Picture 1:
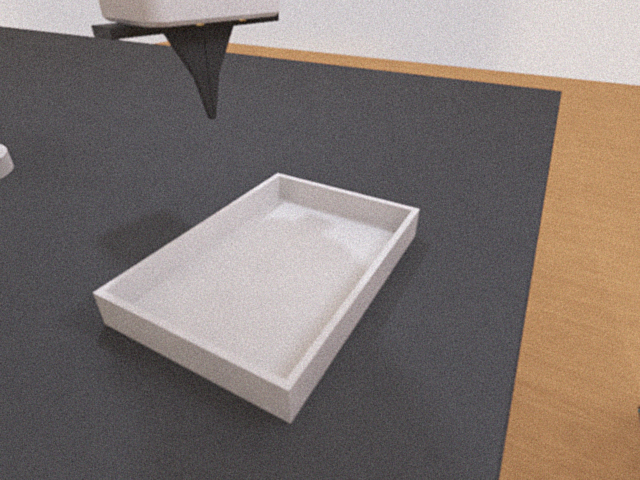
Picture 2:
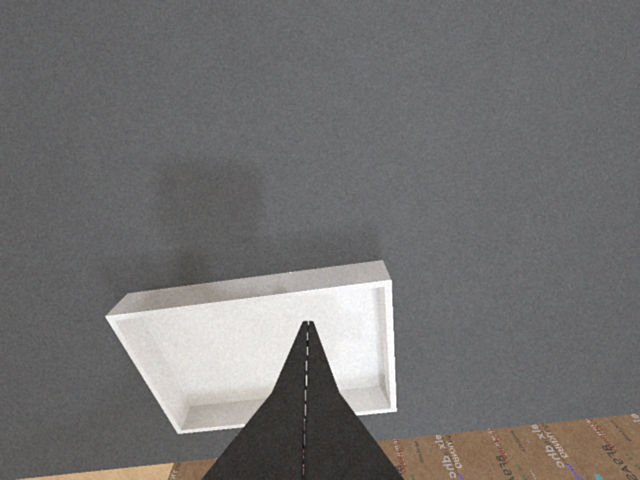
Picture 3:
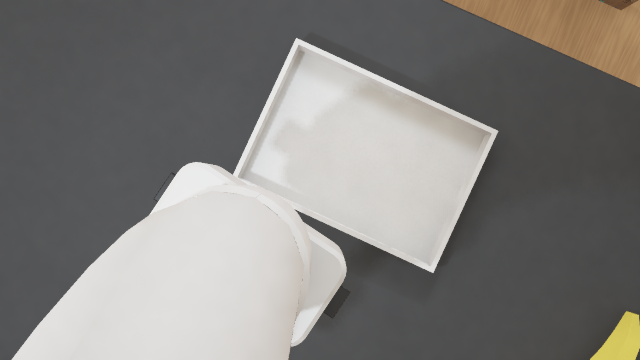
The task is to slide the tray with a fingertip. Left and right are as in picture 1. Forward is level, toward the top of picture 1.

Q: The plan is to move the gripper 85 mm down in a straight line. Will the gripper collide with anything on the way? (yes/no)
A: yes
